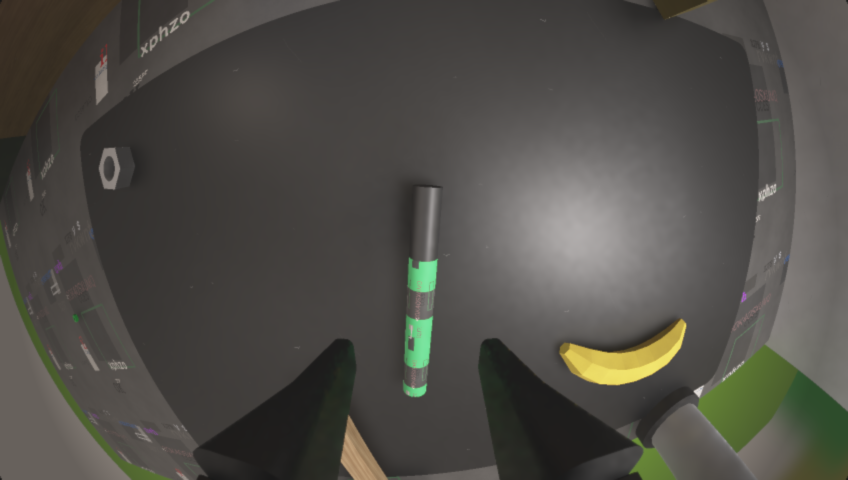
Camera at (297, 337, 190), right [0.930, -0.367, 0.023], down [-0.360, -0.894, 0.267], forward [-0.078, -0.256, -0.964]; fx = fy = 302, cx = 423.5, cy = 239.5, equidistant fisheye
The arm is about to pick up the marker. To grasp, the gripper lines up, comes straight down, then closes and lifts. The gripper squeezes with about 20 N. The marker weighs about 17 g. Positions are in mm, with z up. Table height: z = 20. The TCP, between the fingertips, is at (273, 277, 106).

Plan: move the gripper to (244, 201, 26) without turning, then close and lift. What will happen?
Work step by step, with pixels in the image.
Open fingertips: (389, 378) and (450, 378)
Their height above the table: 6 mm
Way in: clear.
The fingers overlap it by 10 mm from their tips.
Width at the pads: 15 mm
Once gripped, the pads press on it head-on.
Weight: about 17 g
Center of mass: (420, 303), 62 mm horizontally from the middle of where it's gripped
The pads can hold that.
Answer: It's held firmly, and lifts cleanly.

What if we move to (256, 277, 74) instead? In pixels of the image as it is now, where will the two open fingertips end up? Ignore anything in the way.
(335, 323) and (430, 325)

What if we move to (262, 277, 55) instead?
(354, 300) and (439, 301)

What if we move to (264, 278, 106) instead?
(331, 359) and (453, 362)

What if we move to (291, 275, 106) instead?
(405, 344) and (529, 339)

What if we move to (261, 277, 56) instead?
(352, 301) and (438, 302)

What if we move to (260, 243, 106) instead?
(366, 423) and (471, 422)

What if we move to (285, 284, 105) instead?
(376, 328) and (504, 326)

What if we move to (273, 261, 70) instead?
(384, 335) and (475, 334)
